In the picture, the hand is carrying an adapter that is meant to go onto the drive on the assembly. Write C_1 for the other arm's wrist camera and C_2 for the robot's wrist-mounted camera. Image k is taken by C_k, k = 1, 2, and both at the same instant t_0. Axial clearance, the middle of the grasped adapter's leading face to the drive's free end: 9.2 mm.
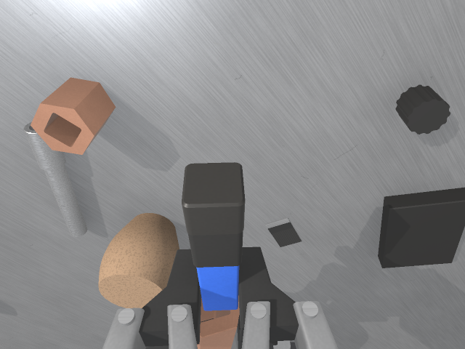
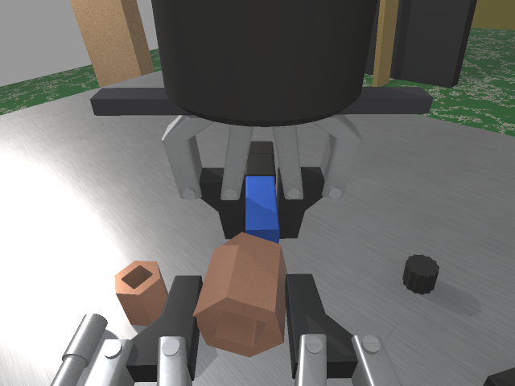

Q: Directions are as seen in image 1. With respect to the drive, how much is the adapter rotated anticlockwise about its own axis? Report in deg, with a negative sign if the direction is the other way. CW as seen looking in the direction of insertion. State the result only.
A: -17

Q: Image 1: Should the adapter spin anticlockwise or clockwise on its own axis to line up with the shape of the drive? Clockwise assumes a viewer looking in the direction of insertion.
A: Anticlockwise

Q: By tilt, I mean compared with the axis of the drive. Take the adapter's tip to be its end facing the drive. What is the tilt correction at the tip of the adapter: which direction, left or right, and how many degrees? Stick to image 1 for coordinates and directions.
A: Left, 8°

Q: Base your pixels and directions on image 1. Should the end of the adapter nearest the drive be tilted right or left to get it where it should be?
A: left

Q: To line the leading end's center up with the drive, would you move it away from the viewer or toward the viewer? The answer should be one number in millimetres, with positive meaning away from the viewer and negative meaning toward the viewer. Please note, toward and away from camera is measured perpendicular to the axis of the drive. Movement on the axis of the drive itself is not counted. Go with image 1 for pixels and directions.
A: -0.7

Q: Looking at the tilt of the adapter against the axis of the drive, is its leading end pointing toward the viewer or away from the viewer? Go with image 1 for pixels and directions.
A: Away

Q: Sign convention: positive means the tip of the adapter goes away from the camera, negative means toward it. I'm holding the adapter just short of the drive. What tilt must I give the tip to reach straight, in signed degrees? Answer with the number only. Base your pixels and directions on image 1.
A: -6

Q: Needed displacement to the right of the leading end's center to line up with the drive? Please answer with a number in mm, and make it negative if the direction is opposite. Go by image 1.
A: +4.2

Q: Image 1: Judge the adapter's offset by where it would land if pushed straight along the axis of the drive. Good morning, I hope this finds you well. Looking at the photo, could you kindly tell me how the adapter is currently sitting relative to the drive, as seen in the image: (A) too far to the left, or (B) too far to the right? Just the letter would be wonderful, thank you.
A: A
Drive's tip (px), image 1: (220, 293)
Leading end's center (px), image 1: (210, 302)
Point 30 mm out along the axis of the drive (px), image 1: (222, 322)
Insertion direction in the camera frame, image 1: [0.00, -0.71, -0.71]
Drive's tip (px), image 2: (262, 241)
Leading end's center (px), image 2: (251, 261)
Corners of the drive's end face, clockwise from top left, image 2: (245, 229), (279, 229), (278, 252), (245, 252)
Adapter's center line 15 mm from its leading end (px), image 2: (245, 294)
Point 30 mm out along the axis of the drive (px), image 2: (265, 313)
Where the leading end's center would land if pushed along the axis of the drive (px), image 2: (251, 242)
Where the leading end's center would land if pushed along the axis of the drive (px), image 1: (209, 292)

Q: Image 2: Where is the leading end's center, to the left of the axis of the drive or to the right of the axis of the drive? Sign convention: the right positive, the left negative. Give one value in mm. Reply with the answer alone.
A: -4.3

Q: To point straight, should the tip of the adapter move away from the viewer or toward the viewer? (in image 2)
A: toward

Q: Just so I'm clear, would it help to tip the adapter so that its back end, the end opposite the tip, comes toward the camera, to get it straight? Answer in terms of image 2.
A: No
